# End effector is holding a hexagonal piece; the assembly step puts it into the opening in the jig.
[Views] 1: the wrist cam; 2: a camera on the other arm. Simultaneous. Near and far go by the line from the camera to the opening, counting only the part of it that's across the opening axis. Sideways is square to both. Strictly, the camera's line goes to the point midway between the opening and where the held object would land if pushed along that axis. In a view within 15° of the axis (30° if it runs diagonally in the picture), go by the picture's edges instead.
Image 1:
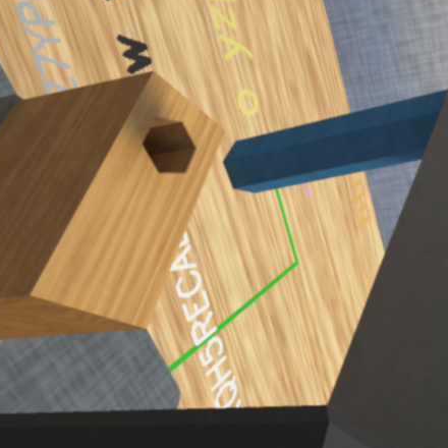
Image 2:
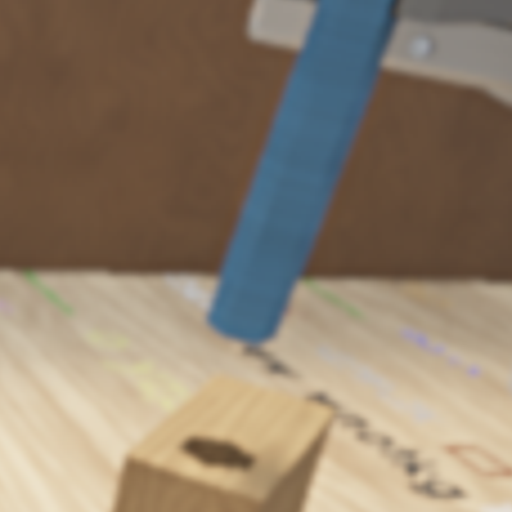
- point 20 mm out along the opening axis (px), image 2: (241, 364)
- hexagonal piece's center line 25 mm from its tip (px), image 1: (323, 150)
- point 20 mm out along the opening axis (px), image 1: (232, 135)
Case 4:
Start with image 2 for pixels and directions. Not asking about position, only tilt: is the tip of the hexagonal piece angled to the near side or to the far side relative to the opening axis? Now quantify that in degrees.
far side, 1 deg
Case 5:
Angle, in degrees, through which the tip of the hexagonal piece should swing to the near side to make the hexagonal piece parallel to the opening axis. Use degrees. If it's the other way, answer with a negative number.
1
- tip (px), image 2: (239, 332)
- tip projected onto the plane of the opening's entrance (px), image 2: (211, 433)
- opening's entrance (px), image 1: (171, 145)
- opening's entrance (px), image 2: (217, 452)
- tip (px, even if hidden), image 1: (244, 167)
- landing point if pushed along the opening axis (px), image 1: (171, 179)
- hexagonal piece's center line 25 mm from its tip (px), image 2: (281, 218)
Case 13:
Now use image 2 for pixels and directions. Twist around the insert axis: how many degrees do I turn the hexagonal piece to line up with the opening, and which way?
11°, counterclockwise
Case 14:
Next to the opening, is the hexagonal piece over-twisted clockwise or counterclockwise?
clockwise
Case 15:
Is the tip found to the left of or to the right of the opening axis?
left
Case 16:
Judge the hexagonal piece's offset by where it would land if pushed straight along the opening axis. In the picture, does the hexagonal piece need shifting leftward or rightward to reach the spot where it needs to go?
It needs shifting rightward.
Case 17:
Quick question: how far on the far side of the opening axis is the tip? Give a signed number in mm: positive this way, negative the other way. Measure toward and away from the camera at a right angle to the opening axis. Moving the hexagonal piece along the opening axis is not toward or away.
9.1
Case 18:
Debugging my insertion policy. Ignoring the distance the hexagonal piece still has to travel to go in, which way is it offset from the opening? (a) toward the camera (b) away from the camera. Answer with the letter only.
b
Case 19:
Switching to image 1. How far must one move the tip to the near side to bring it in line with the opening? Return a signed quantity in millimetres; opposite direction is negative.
-2.3
